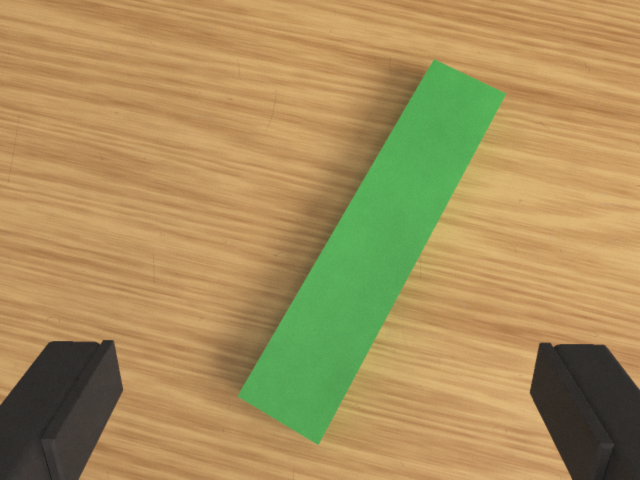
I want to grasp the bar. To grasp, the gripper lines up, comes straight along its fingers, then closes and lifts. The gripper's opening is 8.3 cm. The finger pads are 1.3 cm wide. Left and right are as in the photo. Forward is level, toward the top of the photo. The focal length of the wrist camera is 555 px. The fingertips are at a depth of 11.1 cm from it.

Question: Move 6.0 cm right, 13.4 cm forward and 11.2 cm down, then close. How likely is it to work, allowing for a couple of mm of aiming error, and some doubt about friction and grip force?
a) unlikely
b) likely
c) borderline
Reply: c

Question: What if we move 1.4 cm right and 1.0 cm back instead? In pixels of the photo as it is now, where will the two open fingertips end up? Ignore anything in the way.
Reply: (185, 419) and (611, 422)

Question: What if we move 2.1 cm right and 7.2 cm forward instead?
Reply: (236, 49) and (591, 49)

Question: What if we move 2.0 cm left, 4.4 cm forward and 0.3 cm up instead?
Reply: (43, 157) and (426, 158)

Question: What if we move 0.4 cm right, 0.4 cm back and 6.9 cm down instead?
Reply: (209, 388) and (470, 389)

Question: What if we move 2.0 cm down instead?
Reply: (149, 368) and (502, 370)
